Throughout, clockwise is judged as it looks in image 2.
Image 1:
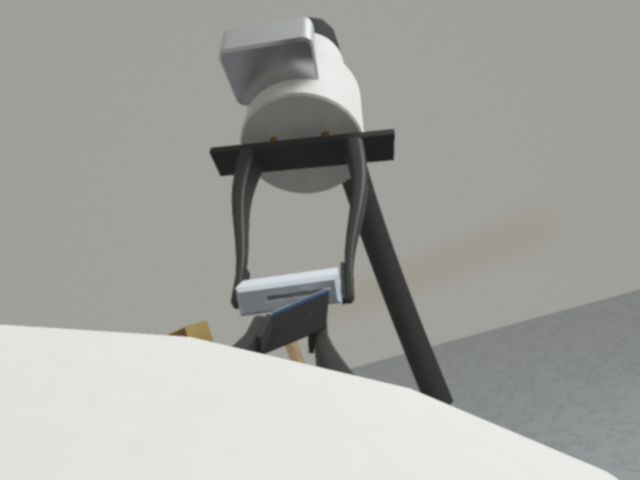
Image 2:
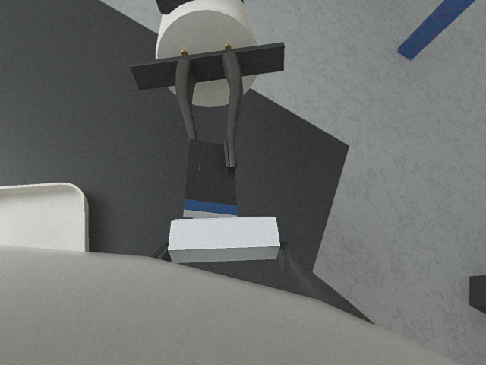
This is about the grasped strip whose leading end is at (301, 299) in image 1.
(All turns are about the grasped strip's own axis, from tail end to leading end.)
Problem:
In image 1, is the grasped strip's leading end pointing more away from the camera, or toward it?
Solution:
Away
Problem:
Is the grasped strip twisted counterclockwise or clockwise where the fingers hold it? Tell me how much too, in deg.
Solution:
23° clockwise
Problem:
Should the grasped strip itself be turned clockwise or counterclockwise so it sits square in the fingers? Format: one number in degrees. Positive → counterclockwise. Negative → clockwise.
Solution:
23
